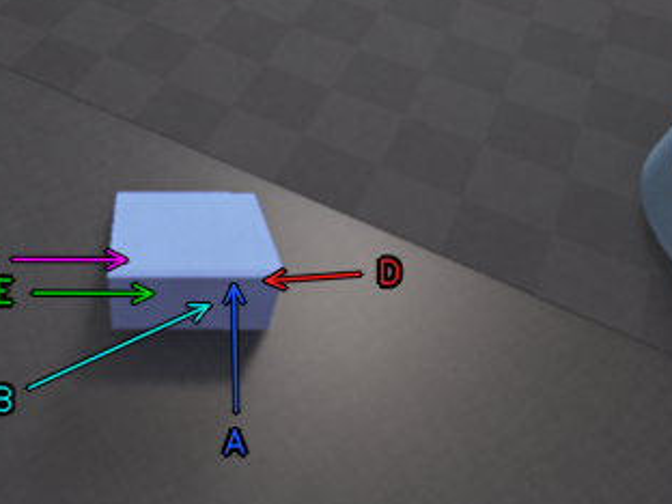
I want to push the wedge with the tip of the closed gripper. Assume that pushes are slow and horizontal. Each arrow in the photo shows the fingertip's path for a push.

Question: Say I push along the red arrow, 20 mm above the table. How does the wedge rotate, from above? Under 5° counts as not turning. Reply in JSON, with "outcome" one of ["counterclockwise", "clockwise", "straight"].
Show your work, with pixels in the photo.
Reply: The push goes from (359, 274) to (266, 280).
In the photo, it goes mostly left.
The center of mass is at (189, 258). Projected to the push's height, it's at (192, 232).
The push's line passes below the center of mass.
Pushing left, below the center of mass, turns it clockwise.
Answer: {"outcome": "clockwise"}
